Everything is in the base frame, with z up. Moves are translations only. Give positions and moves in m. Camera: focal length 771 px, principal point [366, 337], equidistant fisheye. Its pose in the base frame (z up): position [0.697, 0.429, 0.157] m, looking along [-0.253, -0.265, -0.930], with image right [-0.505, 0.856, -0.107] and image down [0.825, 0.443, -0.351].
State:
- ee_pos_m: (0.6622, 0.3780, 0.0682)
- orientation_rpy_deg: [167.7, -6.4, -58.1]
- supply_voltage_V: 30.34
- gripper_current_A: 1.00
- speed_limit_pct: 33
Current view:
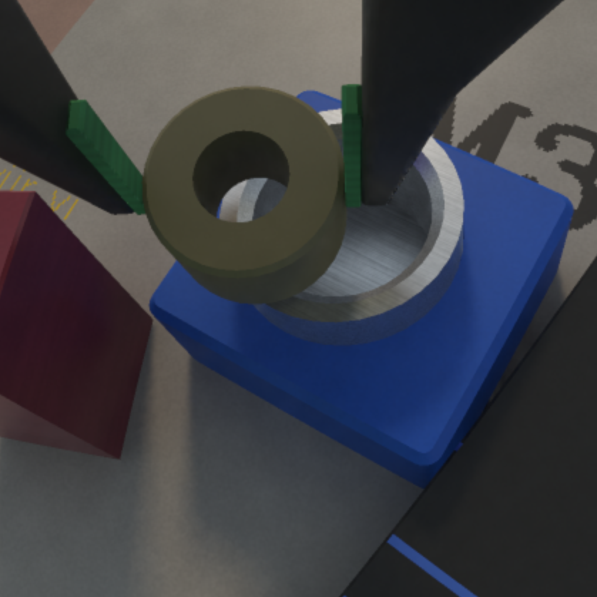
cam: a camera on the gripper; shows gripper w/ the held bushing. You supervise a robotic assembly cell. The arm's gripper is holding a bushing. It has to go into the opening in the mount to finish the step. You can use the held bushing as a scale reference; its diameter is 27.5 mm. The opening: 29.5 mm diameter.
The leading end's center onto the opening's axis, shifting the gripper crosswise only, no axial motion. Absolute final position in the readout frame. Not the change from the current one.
(0.6530, 0.3864, 0.0682)
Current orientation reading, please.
[167.7, -6.4, -58.1]
